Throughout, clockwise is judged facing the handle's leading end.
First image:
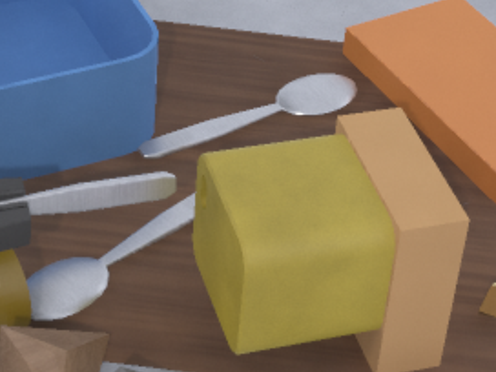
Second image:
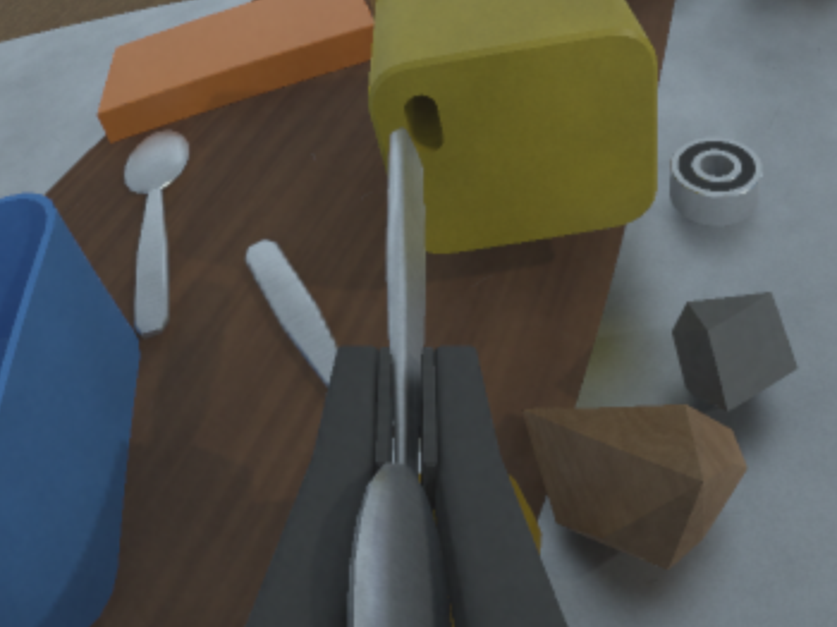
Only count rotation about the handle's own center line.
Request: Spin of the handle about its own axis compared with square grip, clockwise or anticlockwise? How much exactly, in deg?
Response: clockwise, 22 degrees
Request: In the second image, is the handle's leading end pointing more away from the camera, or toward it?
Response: away
